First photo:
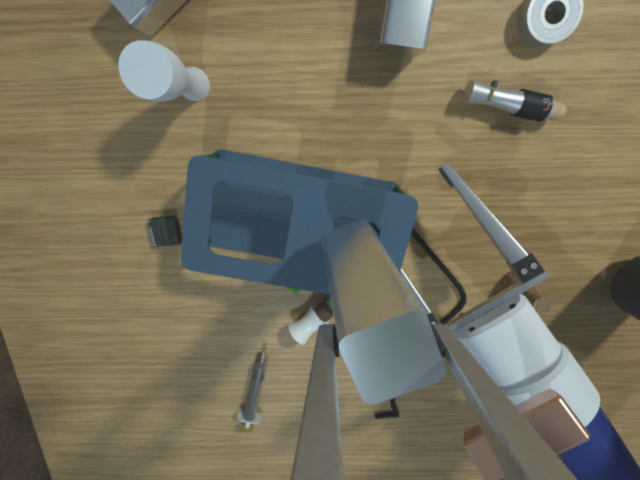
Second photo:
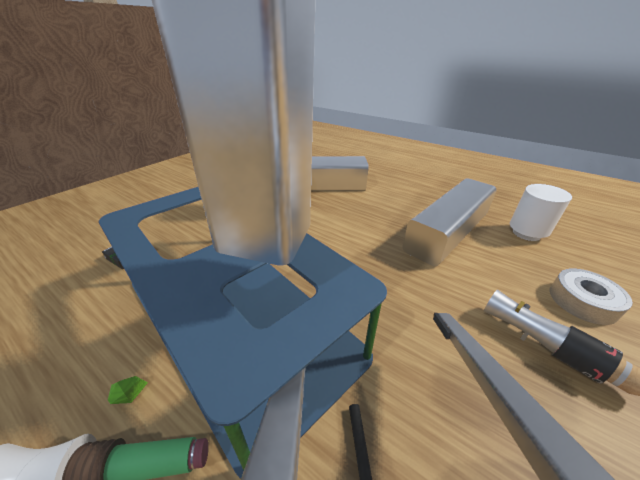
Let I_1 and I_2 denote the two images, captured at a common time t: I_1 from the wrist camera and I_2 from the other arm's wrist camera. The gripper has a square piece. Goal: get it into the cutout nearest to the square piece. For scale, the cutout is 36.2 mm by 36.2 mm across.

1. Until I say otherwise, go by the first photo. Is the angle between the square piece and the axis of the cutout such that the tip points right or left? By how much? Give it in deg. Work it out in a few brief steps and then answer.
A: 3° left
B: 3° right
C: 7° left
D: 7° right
Tip at (351, 248)
50 mm back along its center line: (362, 278)
If it were straight, that would be at (358, 277)
The difference has a component of 3.9 px right
At about 1.73 px/mm, that's 3.9 / 1.73 = 2.3 mm
Its back end leans asin(2.3 / 50) = 3° that way, so its tip points left
So: A
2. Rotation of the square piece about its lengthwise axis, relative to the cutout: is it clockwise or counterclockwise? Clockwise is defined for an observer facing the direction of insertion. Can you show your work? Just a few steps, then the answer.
Across its tip, its midline runs from (328, 257) to (374, 238)
Matched to the cutout, that would run from (326, 244) to (375, 251)
So it's rolled about 33° counterclockwise
So: Counterclockwise
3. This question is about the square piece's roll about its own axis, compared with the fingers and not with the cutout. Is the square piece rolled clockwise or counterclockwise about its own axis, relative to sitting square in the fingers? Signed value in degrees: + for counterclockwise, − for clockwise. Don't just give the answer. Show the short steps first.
Across its tip, its midline runs from (328, 257) to (374, 238)
Square in the fingers, that would run from (326, 248) to (375, 247)
So it's rolled about 22° counterclockwise
So: 22
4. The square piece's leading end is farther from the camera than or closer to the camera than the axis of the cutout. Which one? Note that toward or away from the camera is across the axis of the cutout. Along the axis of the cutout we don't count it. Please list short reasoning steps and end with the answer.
The first photo: tip at (351, 248), cutout at (353, 242)
The second photo: tip at (265, 234), cutout at (269, 288)
Let g be the gap along the axis, d the offset away from the first photo's camera, and s the offset to the right in the first photo
s ≈ -2.9 mm
In the first photo it looks 3.1 mm out along the axis: 0.34 g + 0.94 d + 0.01 s = 3.1
In the second photo it looks 24.5 mm out along the axis: 0.71 g - 0.58 d - 0.4 s = 24.5
Solving: g = 27.5 mm, d = -6.6 mm
So: Closer
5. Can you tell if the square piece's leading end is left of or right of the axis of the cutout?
Left
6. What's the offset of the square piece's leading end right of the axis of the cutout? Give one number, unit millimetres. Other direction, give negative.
-2.9
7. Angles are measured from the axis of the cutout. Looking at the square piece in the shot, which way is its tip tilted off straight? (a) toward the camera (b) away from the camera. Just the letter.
a
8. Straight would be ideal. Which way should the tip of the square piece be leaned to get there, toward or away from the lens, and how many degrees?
Away from the lens, 2°
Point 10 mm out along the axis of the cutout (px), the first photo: (354, 247)
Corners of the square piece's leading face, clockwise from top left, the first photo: (318, 235), (366, 216), (382, 260), (337, 277)
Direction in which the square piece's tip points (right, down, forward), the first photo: [-0.05, -0.32, 0.95]
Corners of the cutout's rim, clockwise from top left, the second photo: (217, 286), (277, 255), (321, 289), (258, 332)
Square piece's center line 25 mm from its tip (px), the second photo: (260, 184)
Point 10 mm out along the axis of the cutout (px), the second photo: (267, 273)
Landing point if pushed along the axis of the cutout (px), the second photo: (270, 277)
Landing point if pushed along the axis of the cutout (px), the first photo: (348, 236)
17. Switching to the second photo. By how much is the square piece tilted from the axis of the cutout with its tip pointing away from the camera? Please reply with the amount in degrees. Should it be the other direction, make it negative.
3
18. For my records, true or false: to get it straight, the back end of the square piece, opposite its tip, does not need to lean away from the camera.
False
